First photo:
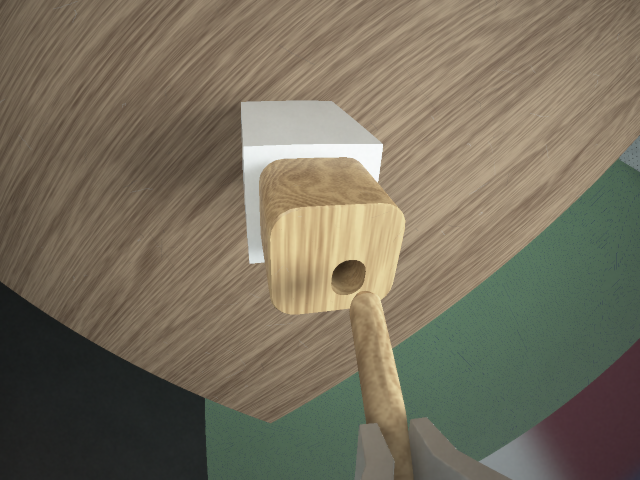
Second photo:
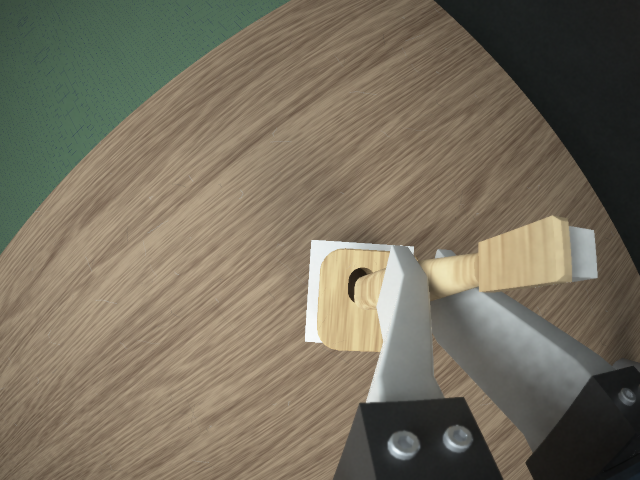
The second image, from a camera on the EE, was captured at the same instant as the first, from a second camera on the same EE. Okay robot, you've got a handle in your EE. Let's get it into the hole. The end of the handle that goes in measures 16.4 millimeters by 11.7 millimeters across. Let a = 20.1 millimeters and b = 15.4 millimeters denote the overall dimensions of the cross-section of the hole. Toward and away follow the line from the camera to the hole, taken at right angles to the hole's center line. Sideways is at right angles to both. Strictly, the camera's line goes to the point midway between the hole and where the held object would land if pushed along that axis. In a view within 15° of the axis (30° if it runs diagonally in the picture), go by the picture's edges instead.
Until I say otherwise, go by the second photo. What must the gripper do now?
Tilt the handle's back end 8 degrees left and 7 degrees down in the image, pivoting on its leading end. Shift the handle 2.6 mm up in the image. Then guide it straight in.

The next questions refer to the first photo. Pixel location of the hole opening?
(348, 278)

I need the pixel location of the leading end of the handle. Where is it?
(363, 298)

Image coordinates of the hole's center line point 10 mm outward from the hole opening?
(355, 293)

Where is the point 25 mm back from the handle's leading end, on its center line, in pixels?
(373, 351)

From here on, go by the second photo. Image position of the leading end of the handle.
(363, 293)

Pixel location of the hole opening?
(362, 286)

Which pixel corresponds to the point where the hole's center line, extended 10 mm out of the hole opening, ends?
(364, 287)

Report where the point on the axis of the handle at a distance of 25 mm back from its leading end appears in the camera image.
(379, 290)

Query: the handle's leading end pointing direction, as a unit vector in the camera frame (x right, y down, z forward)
[-0.15, 0.19, 0.97]

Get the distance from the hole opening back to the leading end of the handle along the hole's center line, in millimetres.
16.7

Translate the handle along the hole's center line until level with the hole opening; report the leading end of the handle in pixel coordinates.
(359, 290)

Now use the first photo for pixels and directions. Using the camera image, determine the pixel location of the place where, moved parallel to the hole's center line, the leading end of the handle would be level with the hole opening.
(351, 273)
